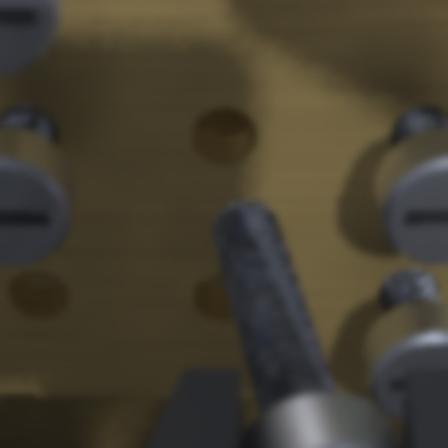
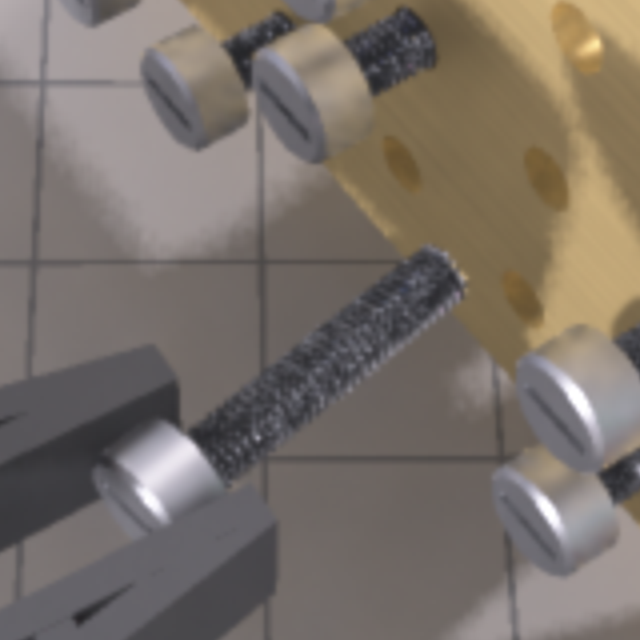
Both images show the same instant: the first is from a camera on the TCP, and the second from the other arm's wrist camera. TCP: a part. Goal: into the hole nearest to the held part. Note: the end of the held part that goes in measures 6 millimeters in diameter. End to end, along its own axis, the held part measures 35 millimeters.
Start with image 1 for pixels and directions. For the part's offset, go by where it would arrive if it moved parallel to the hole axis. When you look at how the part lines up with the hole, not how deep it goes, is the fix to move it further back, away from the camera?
No
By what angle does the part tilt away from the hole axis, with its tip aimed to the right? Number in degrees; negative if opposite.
-8
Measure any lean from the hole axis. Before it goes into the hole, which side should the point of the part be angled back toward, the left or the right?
It should be angled back toward the right.
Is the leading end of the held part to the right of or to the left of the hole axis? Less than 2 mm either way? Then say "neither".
neither
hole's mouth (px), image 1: (224, 136)
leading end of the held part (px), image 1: (244, 225)
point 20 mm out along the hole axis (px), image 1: (228, 255)
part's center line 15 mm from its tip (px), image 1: (275, 329)
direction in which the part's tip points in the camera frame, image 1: [-0.20, -0.33, 0.92]
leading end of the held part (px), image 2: (444, 271)
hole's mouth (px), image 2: (547, 179)
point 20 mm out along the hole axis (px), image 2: (363, 287)
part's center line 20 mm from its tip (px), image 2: (274, 406)
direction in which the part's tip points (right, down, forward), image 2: [0.72, -0.58, 0.39]
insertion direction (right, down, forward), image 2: [0.80, -0.48, 0.34]
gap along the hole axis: 12.3 mm
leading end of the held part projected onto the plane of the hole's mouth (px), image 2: (555, 205)
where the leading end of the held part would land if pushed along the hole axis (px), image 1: (240, 155)
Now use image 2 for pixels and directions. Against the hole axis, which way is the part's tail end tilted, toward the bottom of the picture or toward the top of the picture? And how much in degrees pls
7° down
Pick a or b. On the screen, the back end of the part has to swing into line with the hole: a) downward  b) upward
b
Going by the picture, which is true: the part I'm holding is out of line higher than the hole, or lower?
lower
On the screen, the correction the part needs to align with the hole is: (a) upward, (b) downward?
(a) upward
